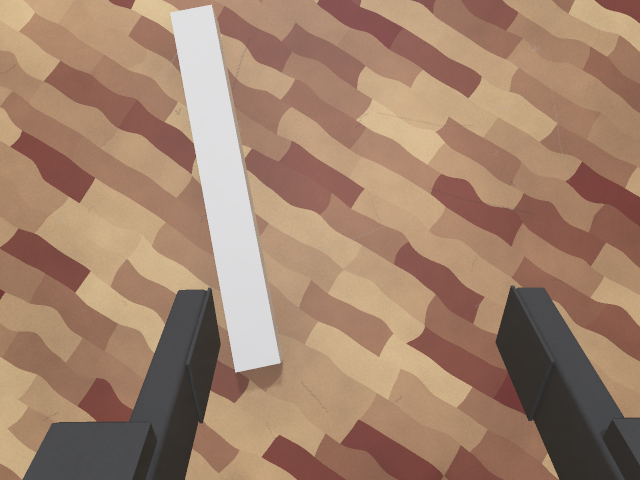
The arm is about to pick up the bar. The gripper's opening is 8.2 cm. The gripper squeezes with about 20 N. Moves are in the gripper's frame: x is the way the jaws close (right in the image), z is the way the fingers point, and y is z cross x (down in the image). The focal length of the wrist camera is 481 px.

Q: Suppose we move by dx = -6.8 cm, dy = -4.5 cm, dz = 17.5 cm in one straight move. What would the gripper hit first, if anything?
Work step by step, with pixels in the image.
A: Path of the gripper's tip: (359, 315) to (212, 30)
Height above the table: 10.3 cm to -0.1 cm
After 17.8 cm, a finger hits the table at (142, 64).
Answer: The table

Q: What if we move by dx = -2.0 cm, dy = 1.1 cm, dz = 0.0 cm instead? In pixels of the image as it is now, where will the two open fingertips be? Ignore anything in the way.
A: (155, 345) and (429, 343)

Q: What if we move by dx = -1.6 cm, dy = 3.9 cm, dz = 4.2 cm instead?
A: (207, 318) and (411, 316)

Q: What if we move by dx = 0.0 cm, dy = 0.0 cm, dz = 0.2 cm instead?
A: (217, 312) and (500, 310)

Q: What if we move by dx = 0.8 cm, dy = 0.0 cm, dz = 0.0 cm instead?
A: (246, 316) and (532, 314)
